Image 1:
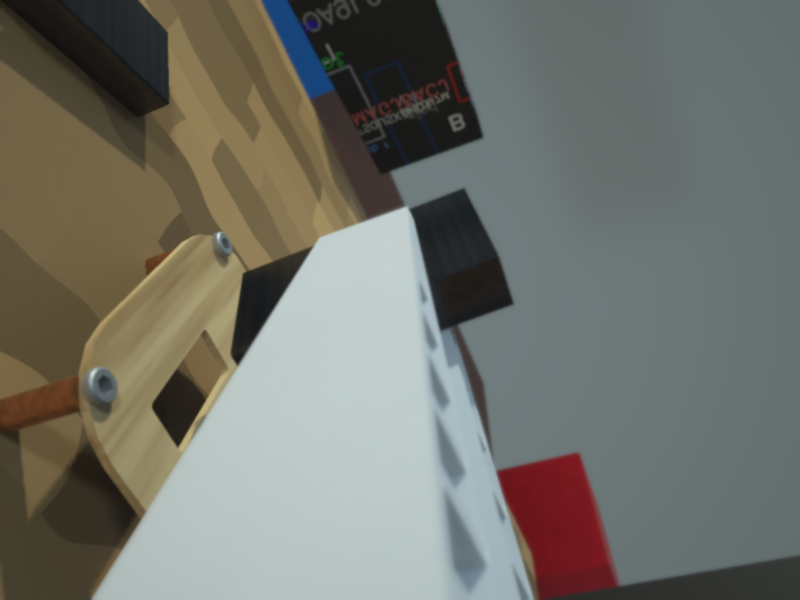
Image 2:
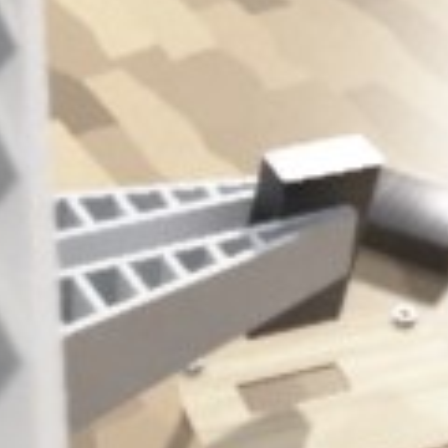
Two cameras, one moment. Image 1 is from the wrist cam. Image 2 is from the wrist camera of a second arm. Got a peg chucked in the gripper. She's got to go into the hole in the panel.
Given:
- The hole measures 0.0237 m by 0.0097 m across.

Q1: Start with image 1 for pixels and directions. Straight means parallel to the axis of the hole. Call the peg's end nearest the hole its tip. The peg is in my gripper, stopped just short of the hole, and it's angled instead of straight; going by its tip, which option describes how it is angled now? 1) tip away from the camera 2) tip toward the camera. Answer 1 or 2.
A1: 2
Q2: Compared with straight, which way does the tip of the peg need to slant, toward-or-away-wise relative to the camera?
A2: Away from the camera
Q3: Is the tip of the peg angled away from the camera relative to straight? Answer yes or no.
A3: no
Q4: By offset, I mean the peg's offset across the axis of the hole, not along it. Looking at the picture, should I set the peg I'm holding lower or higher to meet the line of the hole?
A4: lower
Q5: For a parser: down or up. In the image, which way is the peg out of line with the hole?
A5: up
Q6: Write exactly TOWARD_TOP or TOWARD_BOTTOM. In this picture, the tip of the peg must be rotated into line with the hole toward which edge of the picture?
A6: TOWARD_TOP
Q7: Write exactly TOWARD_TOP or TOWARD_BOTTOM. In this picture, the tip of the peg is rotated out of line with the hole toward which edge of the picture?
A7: TOWARD_BOTTOM
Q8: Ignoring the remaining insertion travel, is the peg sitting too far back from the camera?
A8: No.
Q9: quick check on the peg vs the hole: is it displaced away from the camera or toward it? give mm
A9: toward the camera, 3 mm
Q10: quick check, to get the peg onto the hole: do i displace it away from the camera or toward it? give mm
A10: away from the camera, 3 mm
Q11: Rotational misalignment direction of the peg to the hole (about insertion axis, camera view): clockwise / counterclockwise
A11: counterclockwise
